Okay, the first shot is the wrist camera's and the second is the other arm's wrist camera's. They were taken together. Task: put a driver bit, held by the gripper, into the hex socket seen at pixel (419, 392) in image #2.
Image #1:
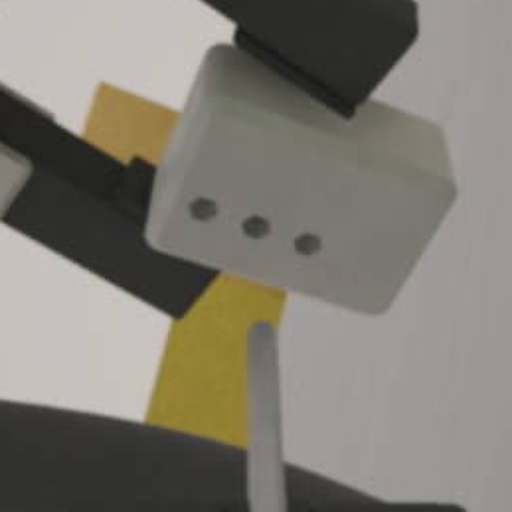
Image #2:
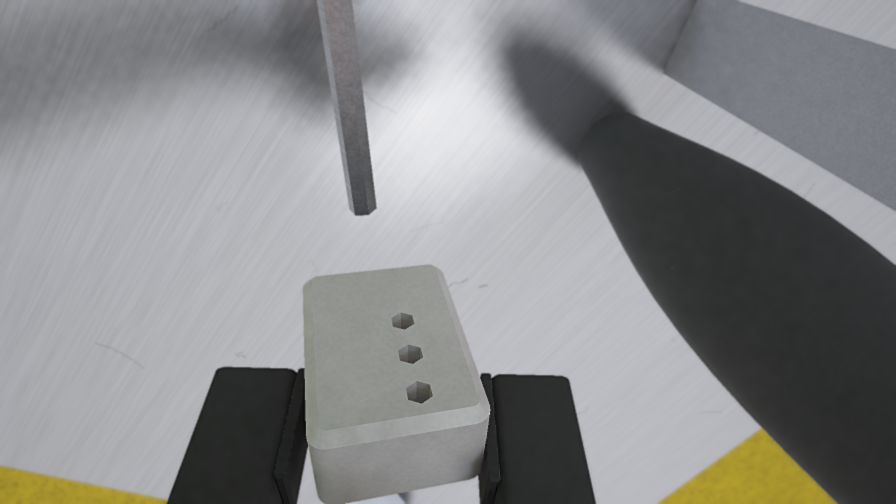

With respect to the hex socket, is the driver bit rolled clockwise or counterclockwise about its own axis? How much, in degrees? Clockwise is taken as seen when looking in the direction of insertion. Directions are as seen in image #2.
Counterclockwise, 19 degrees
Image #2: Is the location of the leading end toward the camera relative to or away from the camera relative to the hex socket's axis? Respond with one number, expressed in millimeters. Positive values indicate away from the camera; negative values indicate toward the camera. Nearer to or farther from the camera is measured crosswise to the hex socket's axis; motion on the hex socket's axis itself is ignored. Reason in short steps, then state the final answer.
Image #2: leading end at (363, 210), hex socket at (419, 392)
Image #1: leading end at (262, 330), hex socket at (203, 209)
Let g be the gap along the axis, d the offset away from image #2's camera, and s the offset to the right in image #2
s ≈ -6.8 mm
In image #2 it looks 21.2 mm out along the axis: 0.63 g + 0.78 d + 0.05 s = 21.2
In image #1 it looks 7.8 mm across the axis (right is positive): 0.93 d - 0.38 s = 7.8
Solving: g = 27.2 mm, d = 5.6 mm
=> 5.6
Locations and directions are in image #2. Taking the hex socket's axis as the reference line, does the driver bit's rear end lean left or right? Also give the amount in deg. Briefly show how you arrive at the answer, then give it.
Leading end at (363, 210)
20 mm back along its center line: (339, 38)
If it were straight, that would be at (353, 38)
The difference has a component of 13.7 px left
At about 10.27 px/mm, that's 13.7 / 10.27 = 1.3 mm
Its rear end leans asin(1.3 / 20) = 4° that way, so its leading end points right
=> Left, 4 degrees
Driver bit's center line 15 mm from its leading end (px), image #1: (264, 424)
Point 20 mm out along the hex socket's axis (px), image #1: (192, 307)
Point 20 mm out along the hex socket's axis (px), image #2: (421, 285)
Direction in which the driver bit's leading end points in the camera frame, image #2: [0.02, 0.80, 0.60]
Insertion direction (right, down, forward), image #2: [-0.04, 0.80, 0.59]
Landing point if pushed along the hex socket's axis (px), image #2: (372, 364)
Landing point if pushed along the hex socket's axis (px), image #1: (266, 190)
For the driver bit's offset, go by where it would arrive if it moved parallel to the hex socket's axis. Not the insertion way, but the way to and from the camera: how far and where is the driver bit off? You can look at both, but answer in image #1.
3.8 mm too close to the camera
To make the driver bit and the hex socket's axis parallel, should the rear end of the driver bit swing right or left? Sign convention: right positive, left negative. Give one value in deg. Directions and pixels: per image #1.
-2
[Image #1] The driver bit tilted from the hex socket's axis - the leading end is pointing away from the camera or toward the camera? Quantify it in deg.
Away, 3 degrees
